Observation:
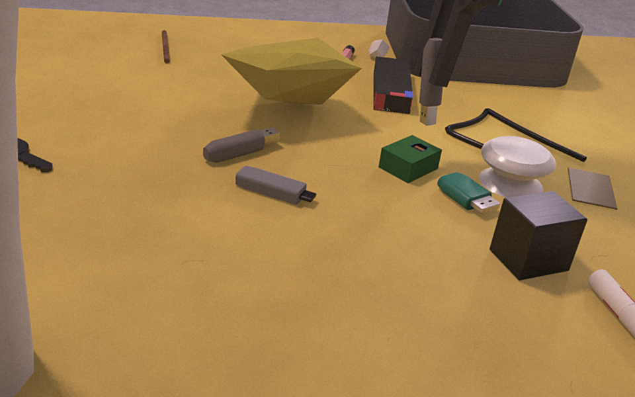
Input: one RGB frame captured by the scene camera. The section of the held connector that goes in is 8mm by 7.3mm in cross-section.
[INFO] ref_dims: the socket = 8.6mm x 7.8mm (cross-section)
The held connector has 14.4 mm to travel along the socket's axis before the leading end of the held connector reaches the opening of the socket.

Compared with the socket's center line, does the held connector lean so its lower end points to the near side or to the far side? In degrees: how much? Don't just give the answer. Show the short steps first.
If it were straight, the held connector would be seen about 65° from end-on
It's seen about 72° from end-on
Its rear end leans 72 - 65 = 7° to the far side, so its lower end points to the near side
Answer: 7° to the near side
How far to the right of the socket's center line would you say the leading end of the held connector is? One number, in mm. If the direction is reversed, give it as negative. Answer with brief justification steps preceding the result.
Lower end at [428, 123], socket at [419, 147]
Gap along the axis ≈ 14.4 mm
Pushed straight in, it lands at [423, 144]
Its miss has a component of 3.4 px right
Scale that way ≈ 1.68 px/mm
Offset = 3.4 / 1.68 = 2.0 mm
Answer: +2.0
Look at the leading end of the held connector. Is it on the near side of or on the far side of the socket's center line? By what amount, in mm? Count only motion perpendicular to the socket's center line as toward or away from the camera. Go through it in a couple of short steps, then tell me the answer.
Lower end at [428, 123], socket at [419, 147]
Gap along the axis ≈ 14.4 mm
Pushed straight in, it lands at [423, 144]
Its miss has a component of 3.1 px to the far side
Scale that way ≈ 0.75 px/mm
Offset = 3.1 / 0.75 = 4.1 mm
Answer: 4.1 mm to the far side
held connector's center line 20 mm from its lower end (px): [431, 90]
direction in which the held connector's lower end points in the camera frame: [-0.03, 0.92, 0.40]
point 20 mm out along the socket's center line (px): [425, 117]
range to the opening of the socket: 42.5 cm
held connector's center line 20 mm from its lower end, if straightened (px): [434, 92]
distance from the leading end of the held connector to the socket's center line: 4.6 mm
